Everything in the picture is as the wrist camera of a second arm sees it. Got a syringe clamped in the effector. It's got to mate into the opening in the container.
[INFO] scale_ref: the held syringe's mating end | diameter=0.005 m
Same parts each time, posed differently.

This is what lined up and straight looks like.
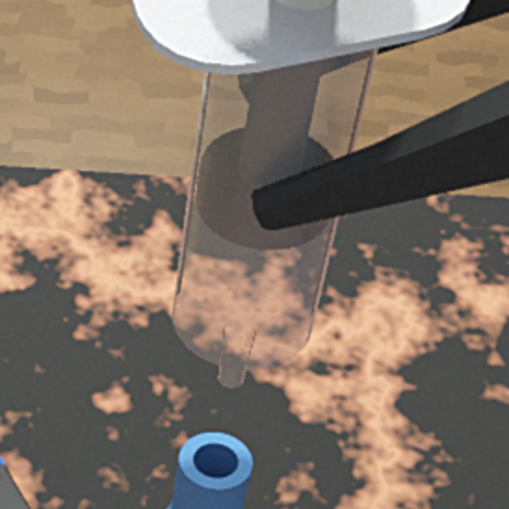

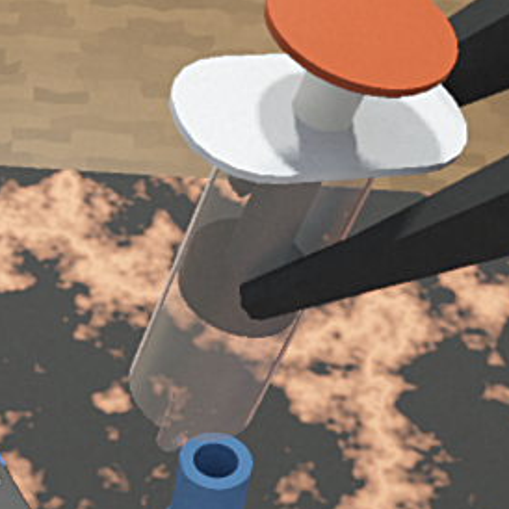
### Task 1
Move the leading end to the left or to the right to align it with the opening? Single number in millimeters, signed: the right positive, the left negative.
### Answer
+8.6

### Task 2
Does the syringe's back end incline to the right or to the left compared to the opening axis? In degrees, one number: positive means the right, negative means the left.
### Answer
+11

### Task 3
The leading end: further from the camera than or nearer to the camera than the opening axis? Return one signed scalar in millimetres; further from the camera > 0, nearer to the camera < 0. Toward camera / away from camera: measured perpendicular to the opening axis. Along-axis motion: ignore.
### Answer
+1.9

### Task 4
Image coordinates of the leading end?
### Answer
[167, 442]

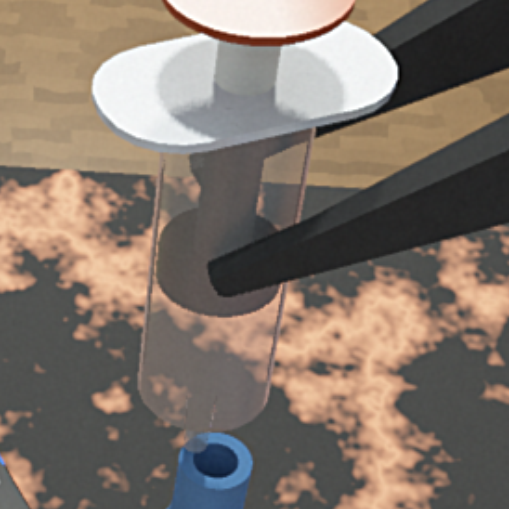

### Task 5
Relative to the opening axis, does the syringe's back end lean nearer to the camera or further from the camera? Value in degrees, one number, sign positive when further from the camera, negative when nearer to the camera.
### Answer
+4

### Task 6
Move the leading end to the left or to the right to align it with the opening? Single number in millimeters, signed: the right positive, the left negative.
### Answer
+3.9

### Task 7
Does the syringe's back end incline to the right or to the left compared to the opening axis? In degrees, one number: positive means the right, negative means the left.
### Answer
-1

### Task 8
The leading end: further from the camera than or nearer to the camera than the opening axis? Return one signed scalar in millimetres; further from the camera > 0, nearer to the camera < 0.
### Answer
+2.6

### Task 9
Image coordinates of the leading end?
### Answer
[195, 444]

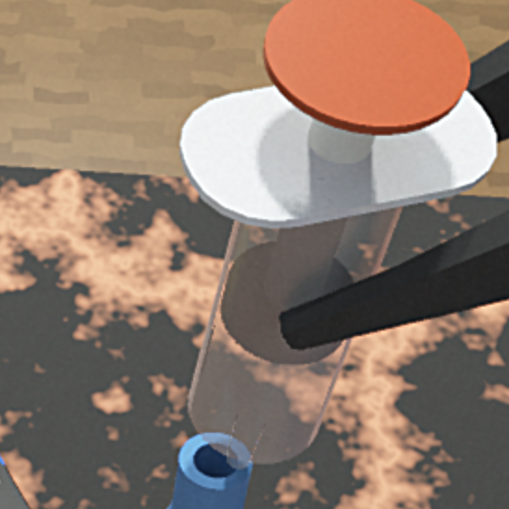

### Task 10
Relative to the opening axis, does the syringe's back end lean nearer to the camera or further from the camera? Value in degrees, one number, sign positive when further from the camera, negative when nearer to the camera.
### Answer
-3

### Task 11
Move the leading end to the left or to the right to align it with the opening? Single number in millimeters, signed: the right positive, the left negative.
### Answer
-3.7

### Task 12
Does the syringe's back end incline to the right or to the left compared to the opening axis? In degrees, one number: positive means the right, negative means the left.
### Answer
+4

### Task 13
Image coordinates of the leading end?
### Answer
[238, 459]

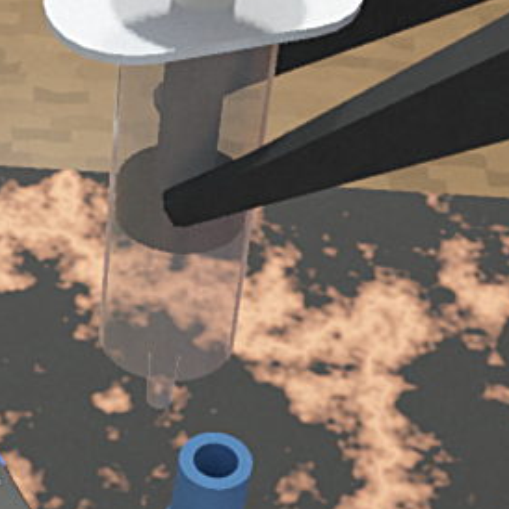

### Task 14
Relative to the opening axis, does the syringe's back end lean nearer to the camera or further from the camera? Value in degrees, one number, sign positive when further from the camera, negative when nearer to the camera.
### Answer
+6

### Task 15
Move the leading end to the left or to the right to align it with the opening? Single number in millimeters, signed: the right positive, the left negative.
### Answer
+10.9

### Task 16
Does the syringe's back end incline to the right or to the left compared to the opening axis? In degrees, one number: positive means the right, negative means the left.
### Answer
-1

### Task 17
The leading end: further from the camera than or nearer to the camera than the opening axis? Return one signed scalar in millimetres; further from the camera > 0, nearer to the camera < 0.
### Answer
0.0

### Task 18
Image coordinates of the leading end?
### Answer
[159, 400]
